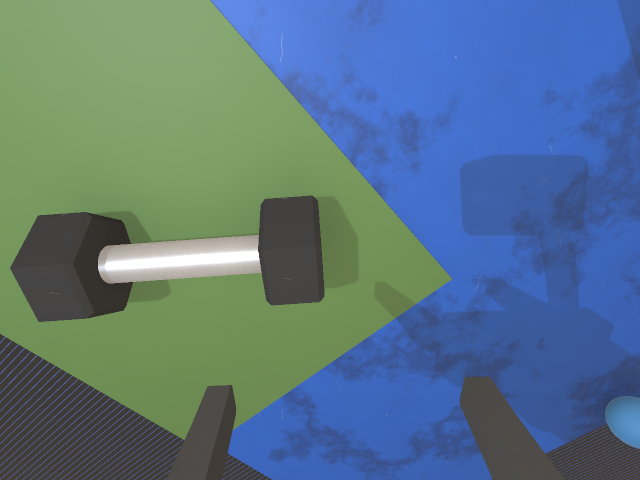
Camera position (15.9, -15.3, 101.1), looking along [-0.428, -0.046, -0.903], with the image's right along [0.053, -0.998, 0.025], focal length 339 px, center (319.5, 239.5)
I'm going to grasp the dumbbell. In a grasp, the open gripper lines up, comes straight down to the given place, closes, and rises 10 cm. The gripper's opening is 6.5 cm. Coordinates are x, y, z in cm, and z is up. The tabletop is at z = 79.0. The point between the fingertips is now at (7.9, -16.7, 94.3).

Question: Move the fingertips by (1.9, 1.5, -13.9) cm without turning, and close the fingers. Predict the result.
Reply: It slips out as the fingers close.

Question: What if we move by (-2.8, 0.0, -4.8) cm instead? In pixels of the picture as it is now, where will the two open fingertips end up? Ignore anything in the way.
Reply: (259, 350) and (404, 345)

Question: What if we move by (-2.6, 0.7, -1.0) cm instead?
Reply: (223, 426) and (412, 419)

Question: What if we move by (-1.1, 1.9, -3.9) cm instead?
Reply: (207, 333) and (370, 328)

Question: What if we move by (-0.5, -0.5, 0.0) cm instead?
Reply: (254, 409) and (475, 401)
